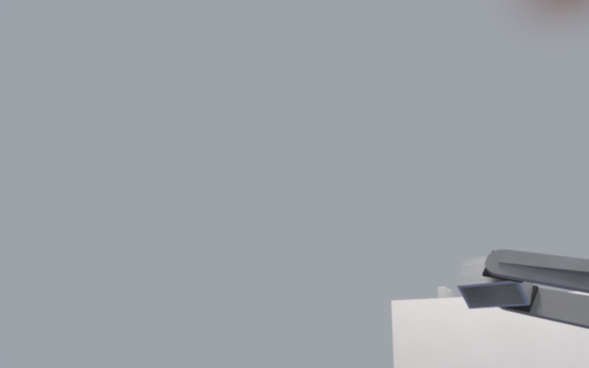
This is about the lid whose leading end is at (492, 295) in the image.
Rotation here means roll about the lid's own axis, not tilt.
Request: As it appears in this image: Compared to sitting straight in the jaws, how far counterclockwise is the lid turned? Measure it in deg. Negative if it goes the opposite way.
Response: 9

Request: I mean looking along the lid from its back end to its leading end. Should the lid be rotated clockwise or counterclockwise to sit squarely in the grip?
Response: Counterclockwise
